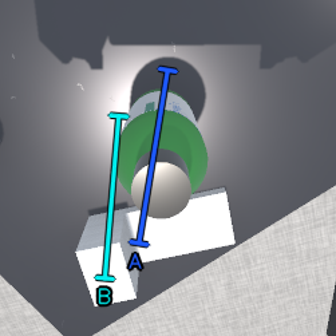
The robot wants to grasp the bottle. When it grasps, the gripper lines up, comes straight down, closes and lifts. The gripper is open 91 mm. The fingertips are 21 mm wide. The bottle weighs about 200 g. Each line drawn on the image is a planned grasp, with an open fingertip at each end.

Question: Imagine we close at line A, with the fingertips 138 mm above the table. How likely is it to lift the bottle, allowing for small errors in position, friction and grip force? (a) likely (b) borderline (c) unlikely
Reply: a
